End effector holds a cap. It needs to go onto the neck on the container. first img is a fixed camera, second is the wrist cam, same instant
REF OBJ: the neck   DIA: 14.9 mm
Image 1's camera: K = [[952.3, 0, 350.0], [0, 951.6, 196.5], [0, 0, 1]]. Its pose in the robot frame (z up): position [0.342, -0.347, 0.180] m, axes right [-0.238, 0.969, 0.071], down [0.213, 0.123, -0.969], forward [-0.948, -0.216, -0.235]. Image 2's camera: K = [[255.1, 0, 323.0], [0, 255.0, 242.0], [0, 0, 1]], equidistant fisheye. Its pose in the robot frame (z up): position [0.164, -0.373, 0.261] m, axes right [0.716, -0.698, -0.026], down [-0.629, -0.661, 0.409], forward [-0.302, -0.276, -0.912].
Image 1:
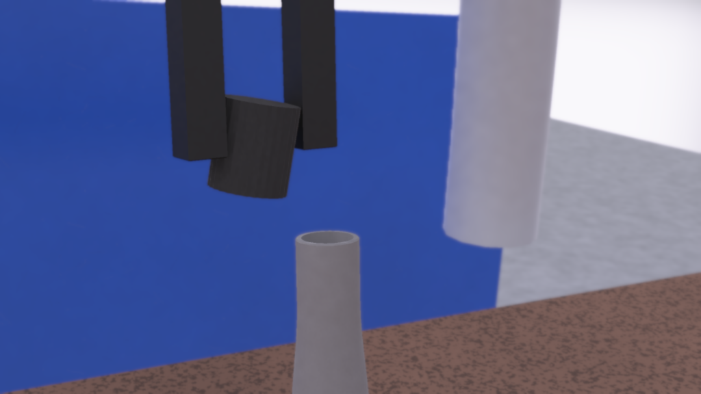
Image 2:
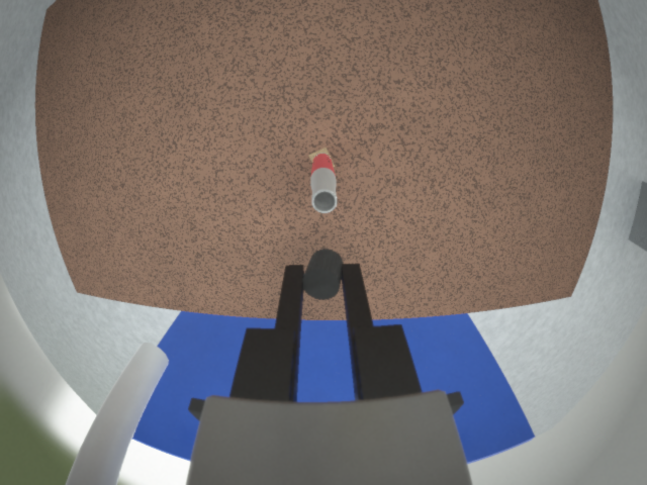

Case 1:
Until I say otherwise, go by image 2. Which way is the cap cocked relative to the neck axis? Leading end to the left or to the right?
right
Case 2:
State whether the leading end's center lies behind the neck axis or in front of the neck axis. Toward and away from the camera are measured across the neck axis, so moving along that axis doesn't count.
behind
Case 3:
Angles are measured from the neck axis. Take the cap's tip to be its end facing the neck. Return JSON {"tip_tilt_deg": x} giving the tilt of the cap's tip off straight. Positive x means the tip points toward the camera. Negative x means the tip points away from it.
{"tip_tilt_deg": -5}
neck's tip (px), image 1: (327, 237)
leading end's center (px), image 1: (247, 190)
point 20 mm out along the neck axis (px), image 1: (325, 151)
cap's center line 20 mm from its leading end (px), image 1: (258, 115)
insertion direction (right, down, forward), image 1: [0.01, 0.98, 0.18]
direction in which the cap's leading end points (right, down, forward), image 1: [-0.17, 0.97, 0.15]
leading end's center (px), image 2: (326, 263)
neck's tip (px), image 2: (324, 201)
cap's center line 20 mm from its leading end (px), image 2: (321, 281)
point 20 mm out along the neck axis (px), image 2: (325, 215)
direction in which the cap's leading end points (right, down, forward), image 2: [0.15, -0.42, 0.90]
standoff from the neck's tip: 5.6 mm
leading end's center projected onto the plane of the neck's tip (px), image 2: (326, 258)
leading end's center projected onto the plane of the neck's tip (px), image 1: (247, 210)
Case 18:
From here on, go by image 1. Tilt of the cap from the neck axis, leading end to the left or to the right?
left
